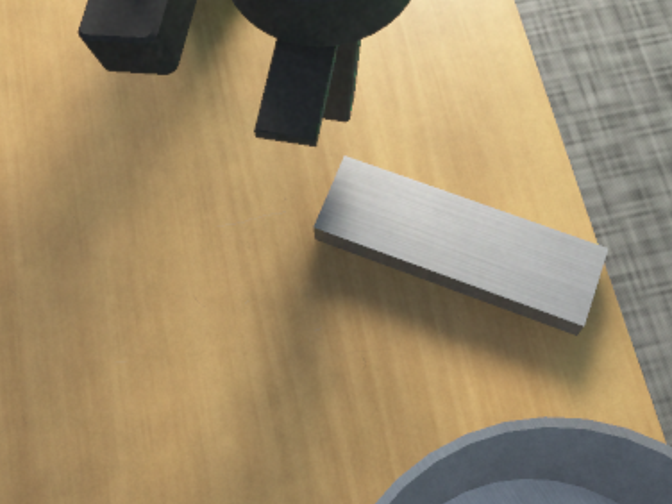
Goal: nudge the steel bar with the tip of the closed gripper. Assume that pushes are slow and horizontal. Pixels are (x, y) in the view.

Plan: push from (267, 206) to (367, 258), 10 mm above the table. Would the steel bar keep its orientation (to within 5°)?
No
